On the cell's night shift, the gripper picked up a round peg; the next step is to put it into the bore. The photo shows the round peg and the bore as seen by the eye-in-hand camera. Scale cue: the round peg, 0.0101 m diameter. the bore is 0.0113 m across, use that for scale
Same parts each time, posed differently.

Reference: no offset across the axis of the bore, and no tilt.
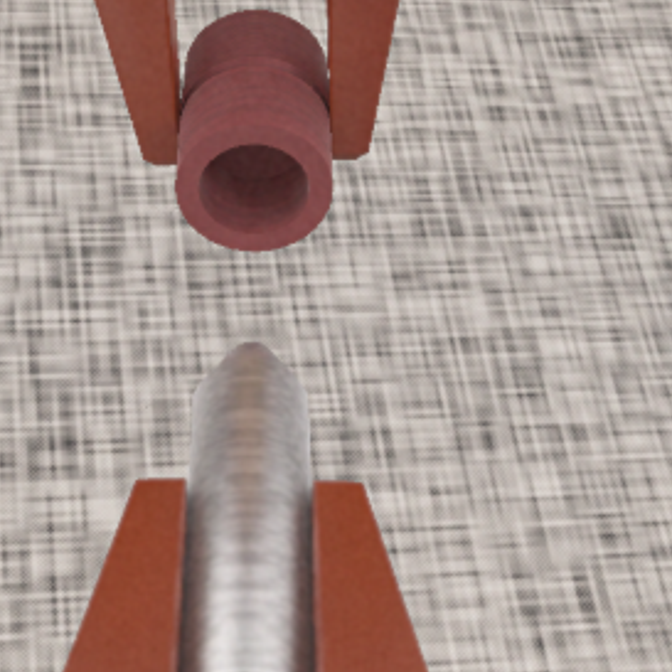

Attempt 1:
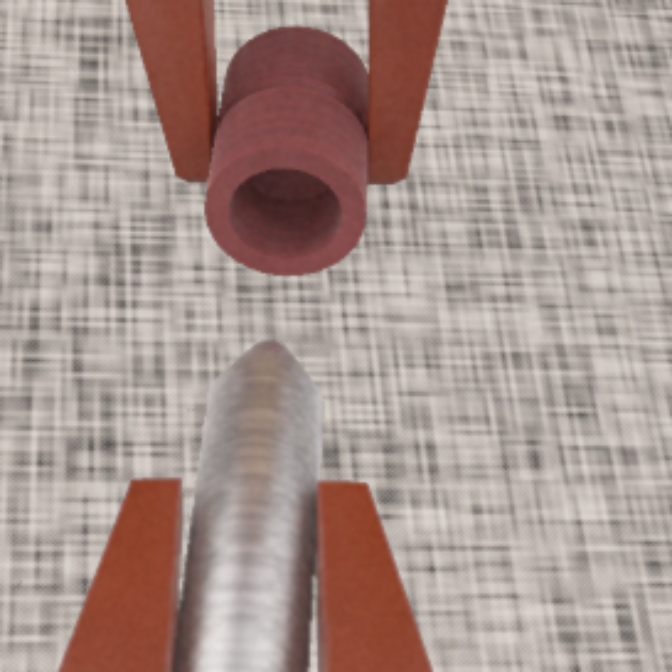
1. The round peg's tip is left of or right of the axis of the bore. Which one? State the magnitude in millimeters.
Left, 0.2 mm
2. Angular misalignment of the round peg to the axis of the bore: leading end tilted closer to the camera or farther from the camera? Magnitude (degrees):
0 deg
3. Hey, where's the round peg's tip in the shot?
(269, 356)
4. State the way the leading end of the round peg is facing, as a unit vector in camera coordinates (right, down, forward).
[0.07, -0.65, 0.76]

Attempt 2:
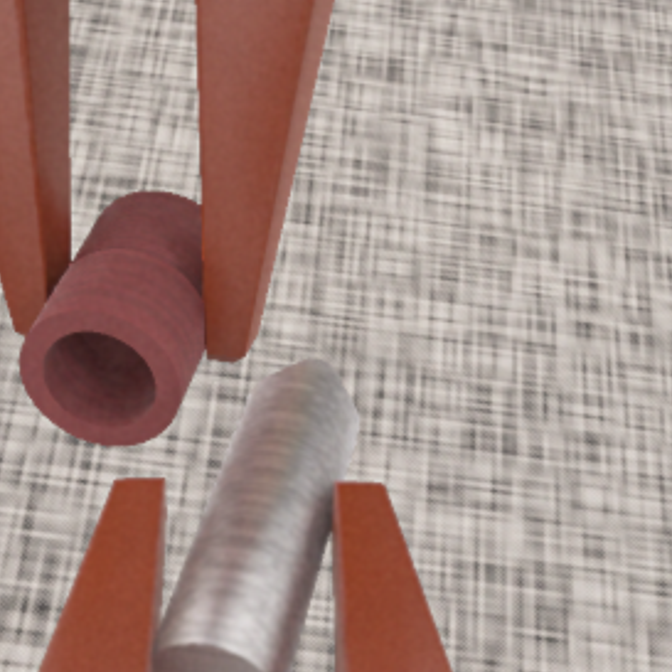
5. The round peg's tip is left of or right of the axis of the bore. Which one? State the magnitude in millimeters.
Right, 18.2 mm
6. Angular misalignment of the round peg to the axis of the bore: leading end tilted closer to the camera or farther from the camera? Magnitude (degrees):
0 deg
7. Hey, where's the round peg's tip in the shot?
(316, 375)
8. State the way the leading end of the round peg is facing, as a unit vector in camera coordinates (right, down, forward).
[0.23, -0.55, 0.80]

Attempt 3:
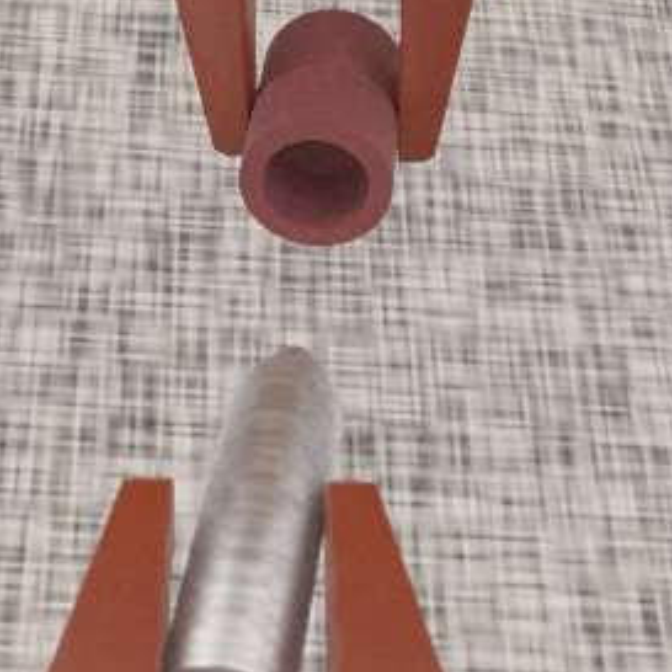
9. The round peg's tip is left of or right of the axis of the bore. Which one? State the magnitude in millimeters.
Right, 0.8 mm
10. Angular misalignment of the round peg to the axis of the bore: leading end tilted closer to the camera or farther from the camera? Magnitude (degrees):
Farther, 1 deg
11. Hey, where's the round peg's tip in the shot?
(295, 362)
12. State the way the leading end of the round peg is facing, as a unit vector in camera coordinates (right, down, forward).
[0.16, -0.62, 0.77]

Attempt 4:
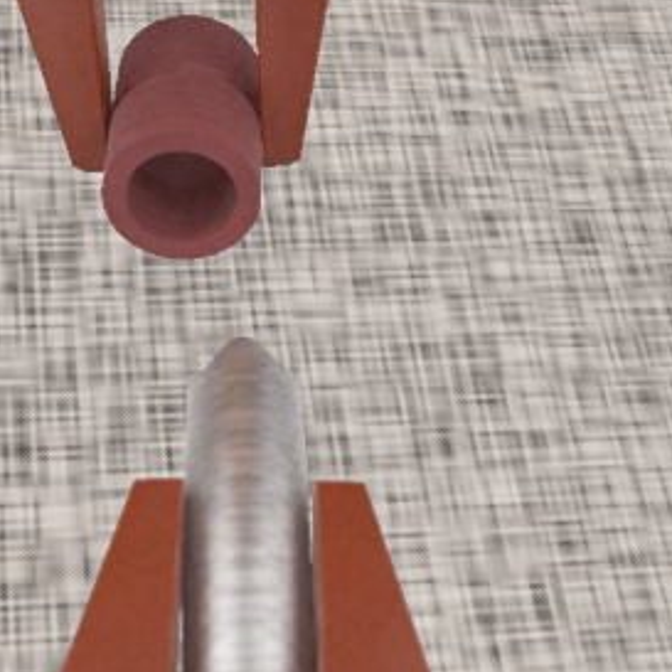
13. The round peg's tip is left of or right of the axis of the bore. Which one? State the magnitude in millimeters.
Right, 6.5 mm
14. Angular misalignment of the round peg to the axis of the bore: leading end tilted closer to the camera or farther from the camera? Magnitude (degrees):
Closer, 2 deg
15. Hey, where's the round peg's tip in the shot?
(243, 353)
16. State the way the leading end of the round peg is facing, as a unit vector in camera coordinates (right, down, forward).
[-0.02, -0.67, 0.75]

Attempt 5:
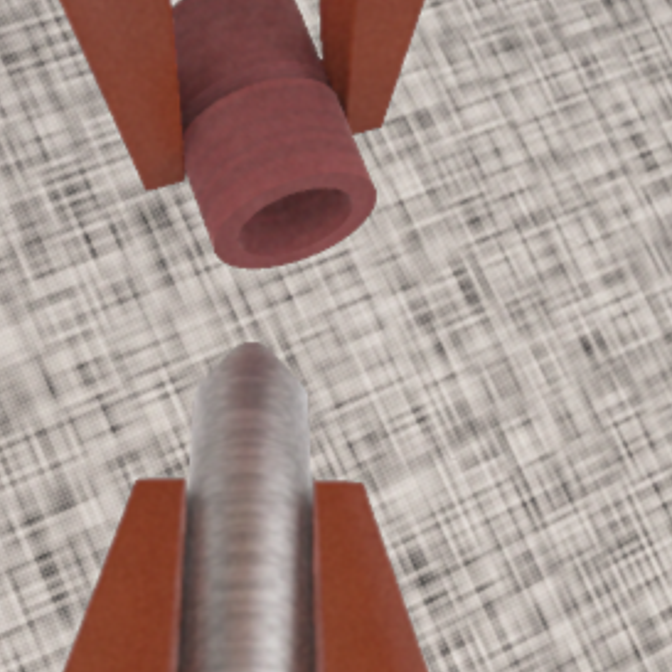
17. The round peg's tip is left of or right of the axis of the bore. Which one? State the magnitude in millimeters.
Left, 8.1 mm
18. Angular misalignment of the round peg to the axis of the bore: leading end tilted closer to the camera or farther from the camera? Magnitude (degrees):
Farther, 27 deg
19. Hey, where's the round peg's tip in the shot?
(251, 358)
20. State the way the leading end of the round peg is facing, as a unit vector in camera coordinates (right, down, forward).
[0.01, -0.64, 0.77]

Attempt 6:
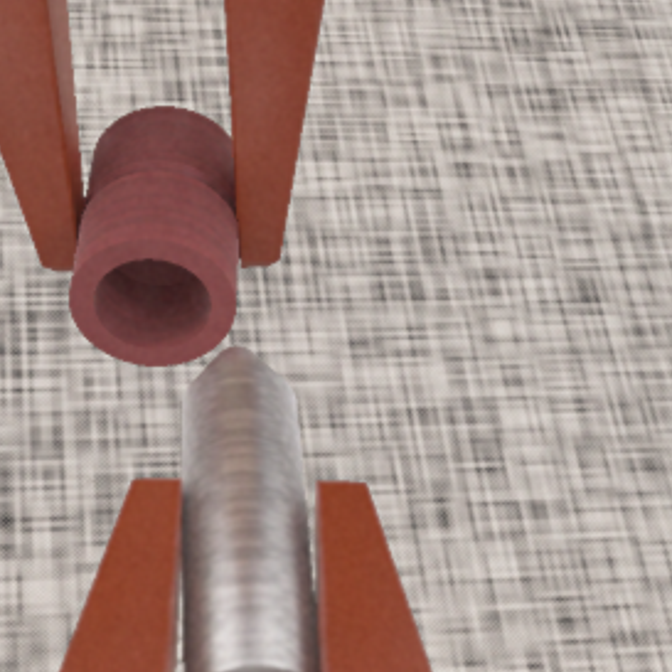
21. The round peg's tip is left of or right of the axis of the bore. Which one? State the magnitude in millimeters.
Right, 8.2 mm
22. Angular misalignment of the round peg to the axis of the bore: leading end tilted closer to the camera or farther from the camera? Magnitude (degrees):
Farther, 2 deg
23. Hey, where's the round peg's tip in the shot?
(236, 363)
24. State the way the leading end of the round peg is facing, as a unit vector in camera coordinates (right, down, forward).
[-0.04, -0.61, 0.79]

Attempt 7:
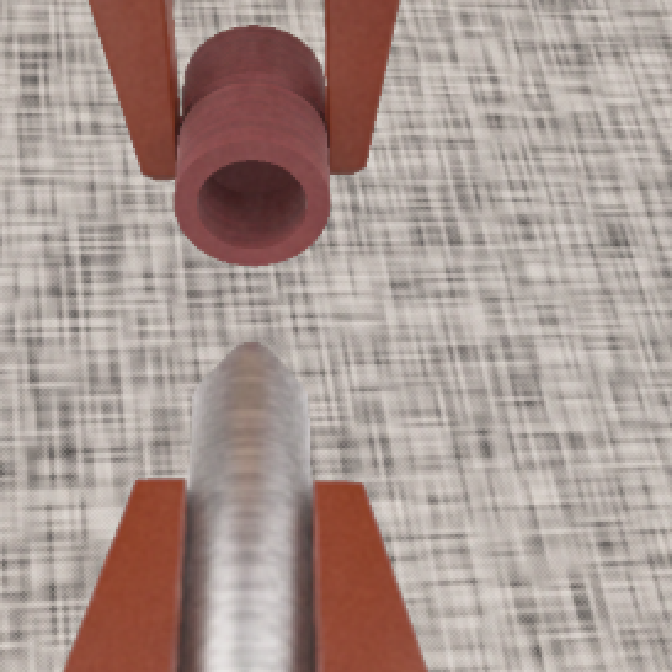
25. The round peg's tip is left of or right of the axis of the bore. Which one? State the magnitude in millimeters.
Right, 0.2 mm
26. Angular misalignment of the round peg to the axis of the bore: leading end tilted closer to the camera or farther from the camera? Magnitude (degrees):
0 deg
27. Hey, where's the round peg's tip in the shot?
(251, 358)
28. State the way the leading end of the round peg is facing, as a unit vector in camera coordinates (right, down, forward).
[0.01, -0.64, 0.77]
